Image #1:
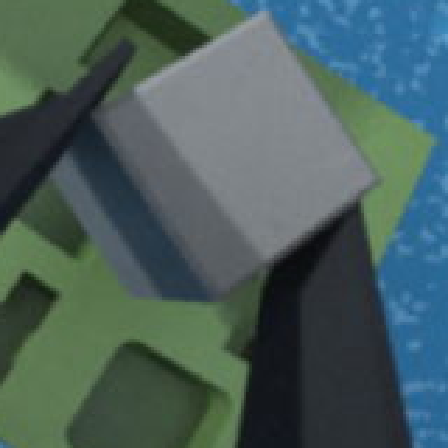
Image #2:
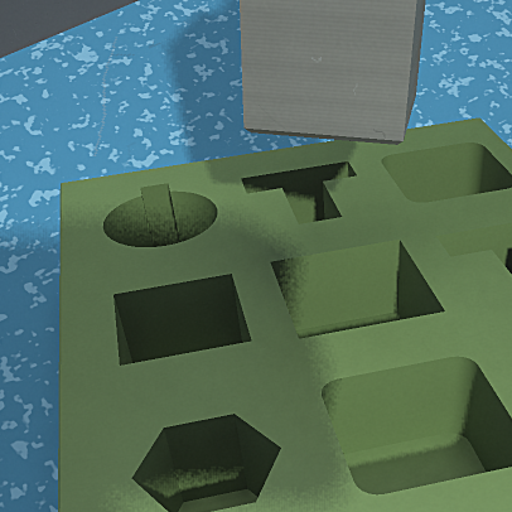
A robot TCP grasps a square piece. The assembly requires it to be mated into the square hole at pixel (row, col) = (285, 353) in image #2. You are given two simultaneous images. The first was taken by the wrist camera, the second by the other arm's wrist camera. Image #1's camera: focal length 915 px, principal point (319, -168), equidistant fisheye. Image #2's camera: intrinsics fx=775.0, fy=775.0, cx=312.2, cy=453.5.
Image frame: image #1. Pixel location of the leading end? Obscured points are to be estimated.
(148, 191)

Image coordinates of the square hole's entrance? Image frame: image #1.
(66, 175)

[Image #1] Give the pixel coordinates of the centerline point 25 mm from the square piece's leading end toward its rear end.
(185, 176)

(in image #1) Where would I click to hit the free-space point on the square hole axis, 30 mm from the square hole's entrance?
(89, 137)

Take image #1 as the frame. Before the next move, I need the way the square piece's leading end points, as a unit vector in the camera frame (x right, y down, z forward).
[-0.38, 0.45, 0.81]

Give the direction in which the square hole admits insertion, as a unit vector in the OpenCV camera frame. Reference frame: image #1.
[-0.38, 0.54, 0.75]

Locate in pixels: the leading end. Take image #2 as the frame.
(335, 116)

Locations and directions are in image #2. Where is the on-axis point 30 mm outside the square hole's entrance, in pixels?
(348, 125)

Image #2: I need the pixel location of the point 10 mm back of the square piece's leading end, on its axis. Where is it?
(337, 54)

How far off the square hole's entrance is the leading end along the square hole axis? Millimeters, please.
26.4 mm

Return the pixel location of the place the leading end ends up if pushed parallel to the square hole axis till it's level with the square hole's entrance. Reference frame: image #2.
(340, 249)

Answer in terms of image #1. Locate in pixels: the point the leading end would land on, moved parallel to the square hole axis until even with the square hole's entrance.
(120, 217)

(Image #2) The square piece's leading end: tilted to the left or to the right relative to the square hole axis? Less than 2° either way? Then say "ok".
Left

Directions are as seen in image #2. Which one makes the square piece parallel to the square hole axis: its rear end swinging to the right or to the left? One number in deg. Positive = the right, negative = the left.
-5

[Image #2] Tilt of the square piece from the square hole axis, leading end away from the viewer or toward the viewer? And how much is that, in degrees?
Toward, 5°

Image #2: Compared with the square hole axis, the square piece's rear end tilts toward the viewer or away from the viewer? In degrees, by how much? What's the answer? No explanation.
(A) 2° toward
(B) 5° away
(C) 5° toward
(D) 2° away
B

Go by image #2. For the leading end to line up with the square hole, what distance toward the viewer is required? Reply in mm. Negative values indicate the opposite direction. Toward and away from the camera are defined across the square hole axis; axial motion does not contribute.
+13.4

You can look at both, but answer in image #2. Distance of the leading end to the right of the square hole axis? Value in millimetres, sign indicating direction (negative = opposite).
-2.3

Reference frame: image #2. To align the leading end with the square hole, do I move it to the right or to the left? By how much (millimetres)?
Right, 2.3 mm

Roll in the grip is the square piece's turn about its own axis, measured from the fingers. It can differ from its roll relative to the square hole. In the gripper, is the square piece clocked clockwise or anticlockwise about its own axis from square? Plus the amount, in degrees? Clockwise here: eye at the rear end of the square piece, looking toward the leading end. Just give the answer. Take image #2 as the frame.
Clockwise, 23°

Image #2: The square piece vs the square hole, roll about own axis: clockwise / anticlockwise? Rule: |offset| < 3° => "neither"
Clockwise

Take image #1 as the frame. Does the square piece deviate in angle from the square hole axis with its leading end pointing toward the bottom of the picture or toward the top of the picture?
Up

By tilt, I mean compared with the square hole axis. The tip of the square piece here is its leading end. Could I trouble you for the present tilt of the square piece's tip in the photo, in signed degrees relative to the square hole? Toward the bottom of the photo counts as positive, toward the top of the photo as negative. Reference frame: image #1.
-6°

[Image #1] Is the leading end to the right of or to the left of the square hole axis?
Right

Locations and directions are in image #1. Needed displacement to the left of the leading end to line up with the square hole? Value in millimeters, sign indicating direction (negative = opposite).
+11.6
